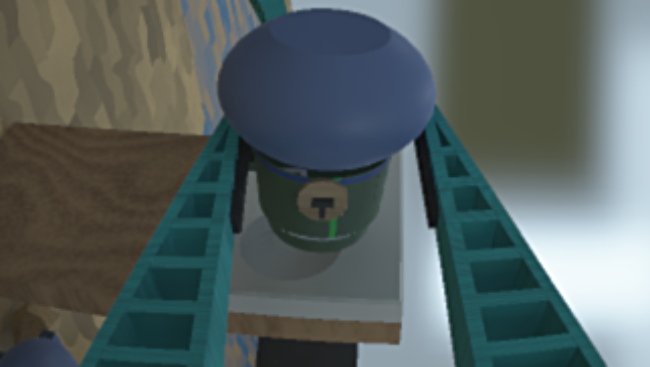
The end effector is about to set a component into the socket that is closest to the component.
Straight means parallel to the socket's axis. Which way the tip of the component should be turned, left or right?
It should be turned to the right.

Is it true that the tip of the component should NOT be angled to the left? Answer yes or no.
yes

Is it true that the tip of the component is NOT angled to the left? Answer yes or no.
no

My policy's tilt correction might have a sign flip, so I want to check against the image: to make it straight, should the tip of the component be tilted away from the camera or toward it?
The tip should be tilted away from the camera.

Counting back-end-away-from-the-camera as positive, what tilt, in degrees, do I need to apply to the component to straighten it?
-3.3 degrees

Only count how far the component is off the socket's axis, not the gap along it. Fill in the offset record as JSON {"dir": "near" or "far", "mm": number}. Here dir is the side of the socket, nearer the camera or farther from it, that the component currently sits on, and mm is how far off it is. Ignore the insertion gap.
{"dir": "near", "mm": 5.7}

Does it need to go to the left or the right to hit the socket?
left

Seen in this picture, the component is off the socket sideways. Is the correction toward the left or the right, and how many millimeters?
Toward the left, 7.4 mm
